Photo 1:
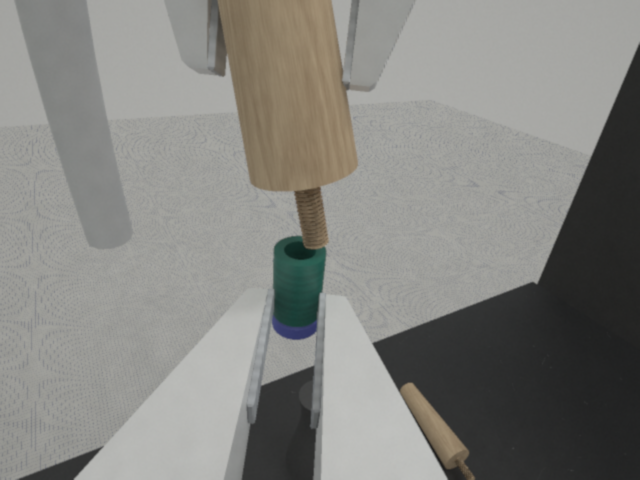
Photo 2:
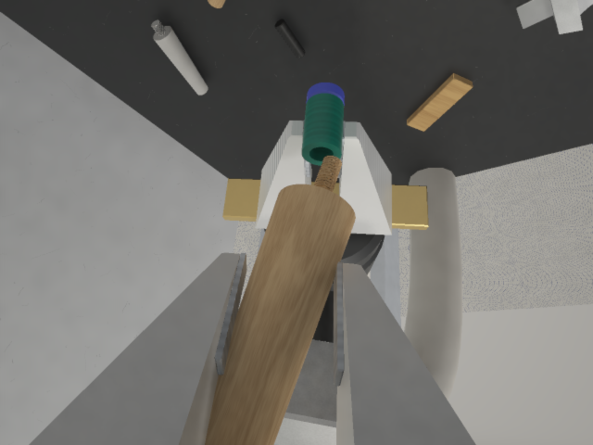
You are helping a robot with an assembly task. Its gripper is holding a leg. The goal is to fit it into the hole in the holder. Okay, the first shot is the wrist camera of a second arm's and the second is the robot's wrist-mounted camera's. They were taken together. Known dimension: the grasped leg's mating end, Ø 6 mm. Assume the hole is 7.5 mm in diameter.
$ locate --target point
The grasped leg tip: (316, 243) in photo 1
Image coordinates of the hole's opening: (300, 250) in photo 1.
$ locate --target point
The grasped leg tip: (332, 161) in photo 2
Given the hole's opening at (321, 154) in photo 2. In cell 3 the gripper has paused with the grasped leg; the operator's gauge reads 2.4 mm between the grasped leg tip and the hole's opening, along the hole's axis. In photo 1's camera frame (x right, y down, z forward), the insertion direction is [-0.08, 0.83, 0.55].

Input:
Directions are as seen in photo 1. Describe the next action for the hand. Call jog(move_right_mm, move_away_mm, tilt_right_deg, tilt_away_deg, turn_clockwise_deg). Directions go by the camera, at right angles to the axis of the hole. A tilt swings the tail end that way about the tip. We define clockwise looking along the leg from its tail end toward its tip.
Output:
jog(-3.6, 0.1, 13, -5, 0)

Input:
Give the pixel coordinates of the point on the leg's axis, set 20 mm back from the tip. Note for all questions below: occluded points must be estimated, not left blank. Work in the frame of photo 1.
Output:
(301, 158)

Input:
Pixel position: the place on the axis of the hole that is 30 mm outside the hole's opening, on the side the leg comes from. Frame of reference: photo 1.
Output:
(308, 122)

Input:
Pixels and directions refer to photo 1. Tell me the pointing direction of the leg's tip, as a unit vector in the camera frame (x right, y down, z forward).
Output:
[0.14, 0.87, 0.47]

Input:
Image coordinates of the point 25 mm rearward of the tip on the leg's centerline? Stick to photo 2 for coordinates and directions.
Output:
(308, 231)

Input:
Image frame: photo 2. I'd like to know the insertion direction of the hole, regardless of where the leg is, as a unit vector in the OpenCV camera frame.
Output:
[0.09, -0.90, 0.42]

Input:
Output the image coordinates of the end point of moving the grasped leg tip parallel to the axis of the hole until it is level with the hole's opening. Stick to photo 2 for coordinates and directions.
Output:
(333, 154)

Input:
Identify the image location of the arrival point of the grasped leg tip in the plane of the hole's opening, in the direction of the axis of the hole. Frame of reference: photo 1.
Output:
(315, 251)
